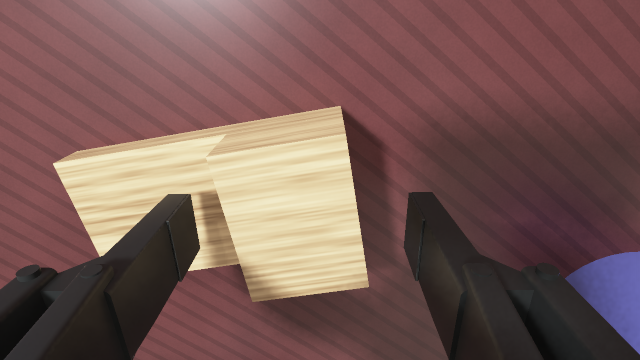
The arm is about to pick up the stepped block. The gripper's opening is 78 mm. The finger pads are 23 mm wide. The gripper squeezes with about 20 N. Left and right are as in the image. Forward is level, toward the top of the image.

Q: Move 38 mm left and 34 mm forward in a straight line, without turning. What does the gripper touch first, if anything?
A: The stepped block
